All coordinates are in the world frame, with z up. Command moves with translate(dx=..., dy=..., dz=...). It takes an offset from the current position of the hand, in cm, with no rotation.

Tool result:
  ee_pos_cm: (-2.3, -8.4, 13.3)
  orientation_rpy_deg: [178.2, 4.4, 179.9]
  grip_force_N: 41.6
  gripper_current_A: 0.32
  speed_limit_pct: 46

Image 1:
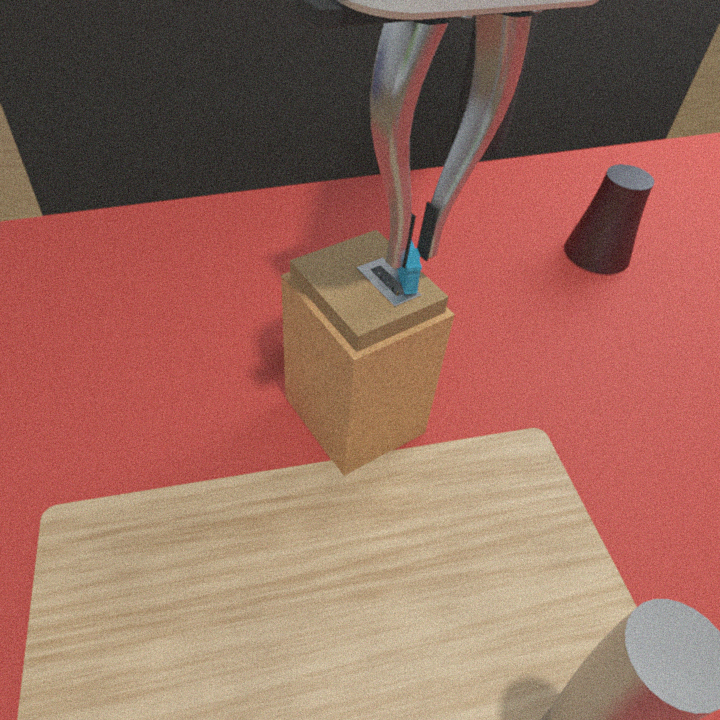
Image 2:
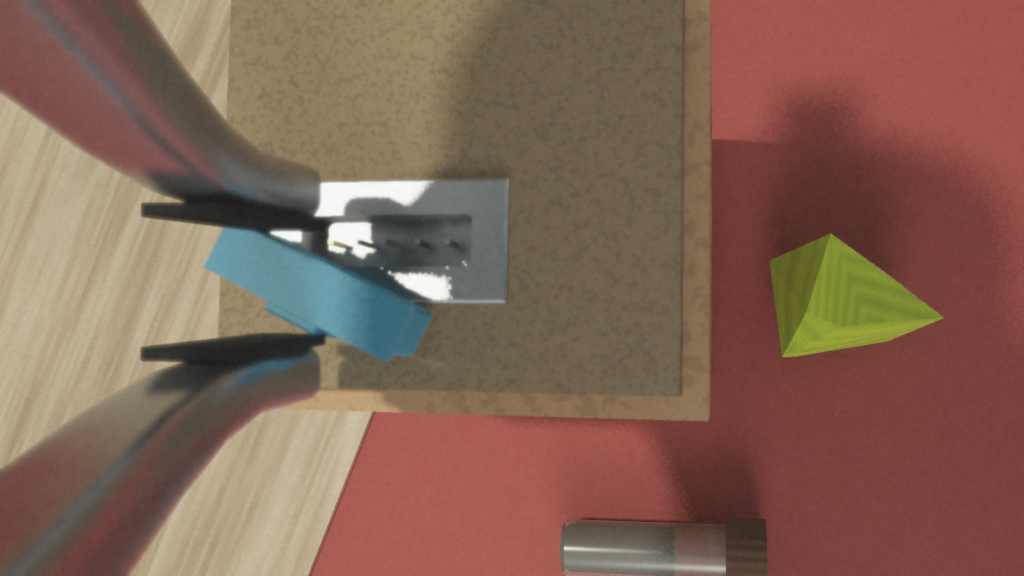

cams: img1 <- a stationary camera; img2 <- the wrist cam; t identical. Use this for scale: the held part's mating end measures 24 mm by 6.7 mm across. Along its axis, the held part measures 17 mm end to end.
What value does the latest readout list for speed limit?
46%
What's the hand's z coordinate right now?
13.3 cm
